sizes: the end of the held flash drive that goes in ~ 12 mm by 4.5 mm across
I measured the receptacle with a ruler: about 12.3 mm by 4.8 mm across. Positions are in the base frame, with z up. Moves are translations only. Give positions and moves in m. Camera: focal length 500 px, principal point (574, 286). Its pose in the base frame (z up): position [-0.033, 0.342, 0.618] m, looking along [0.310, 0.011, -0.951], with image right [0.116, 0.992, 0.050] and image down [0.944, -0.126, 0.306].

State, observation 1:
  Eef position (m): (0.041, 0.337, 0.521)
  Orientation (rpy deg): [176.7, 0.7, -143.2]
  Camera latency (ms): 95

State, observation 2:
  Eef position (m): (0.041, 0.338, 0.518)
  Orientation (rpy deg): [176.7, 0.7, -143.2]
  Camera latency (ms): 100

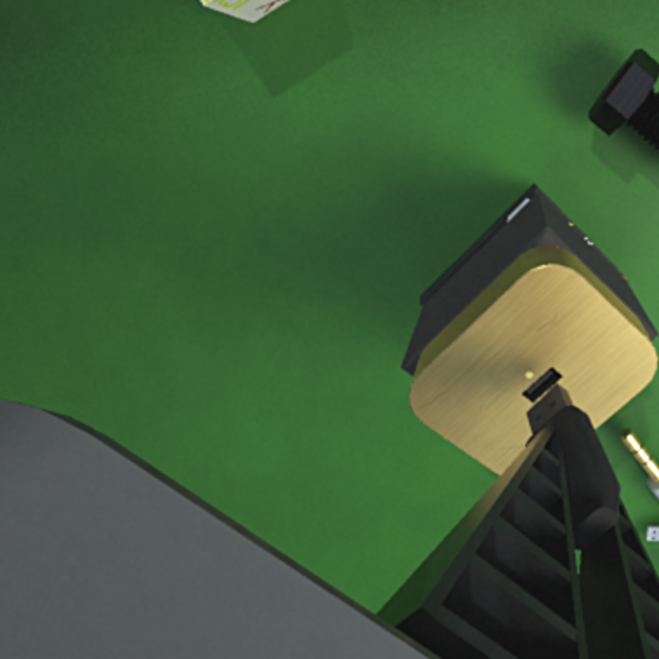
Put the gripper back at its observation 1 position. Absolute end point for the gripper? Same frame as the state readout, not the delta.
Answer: (0.041, 0.337, 0.521)
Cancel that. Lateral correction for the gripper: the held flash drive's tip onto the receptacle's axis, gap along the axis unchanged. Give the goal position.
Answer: (0.041, 0.337, 0.518)
